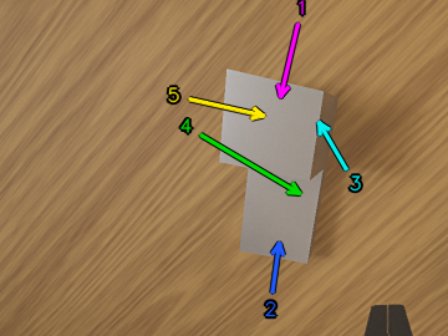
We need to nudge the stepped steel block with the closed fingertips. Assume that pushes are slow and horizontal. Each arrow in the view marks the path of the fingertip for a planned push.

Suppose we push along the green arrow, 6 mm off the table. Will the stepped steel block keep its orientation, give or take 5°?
No.
